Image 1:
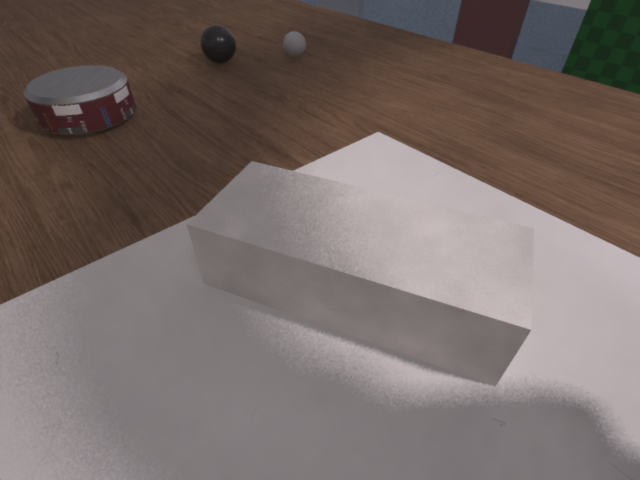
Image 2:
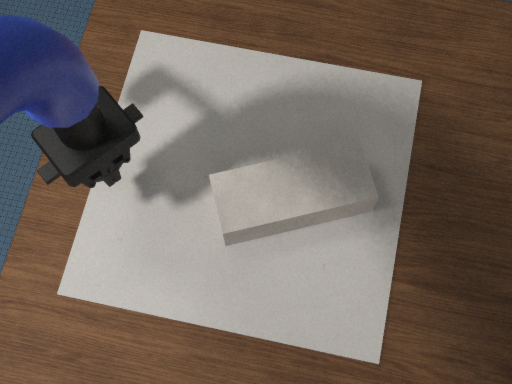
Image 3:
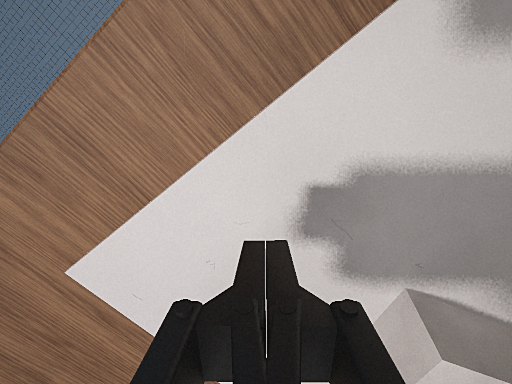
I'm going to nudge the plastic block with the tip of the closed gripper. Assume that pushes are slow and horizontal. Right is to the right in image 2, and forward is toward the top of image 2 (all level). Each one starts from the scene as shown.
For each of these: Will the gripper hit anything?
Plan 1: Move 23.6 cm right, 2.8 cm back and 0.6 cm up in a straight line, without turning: No.
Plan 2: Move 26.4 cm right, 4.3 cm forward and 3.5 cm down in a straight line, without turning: Yes.
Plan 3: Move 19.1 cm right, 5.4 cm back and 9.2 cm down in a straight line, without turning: Yes.
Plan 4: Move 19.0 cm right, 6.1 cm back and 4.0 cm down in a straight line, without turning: Yes.
